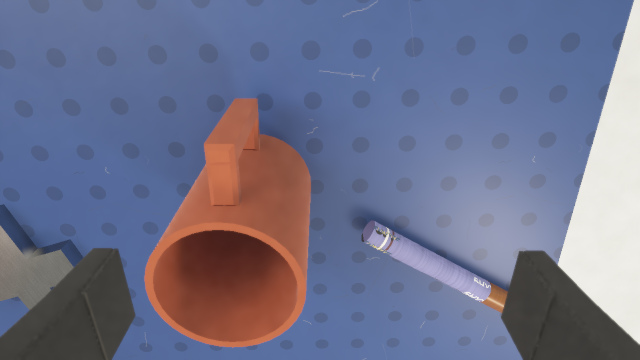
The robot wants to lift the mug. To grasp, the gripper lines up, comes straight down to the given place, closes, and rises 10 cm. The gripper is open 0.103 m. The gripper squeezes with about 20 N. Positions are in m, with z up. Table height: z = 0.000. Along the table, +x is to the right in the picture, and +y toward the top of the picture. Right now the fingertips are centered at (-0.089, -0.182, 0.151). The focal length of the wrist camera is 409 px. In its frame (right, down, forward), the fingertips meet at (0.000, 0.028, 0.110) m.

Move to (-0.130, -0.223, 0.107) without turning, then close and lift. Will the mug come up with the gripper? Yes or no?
No
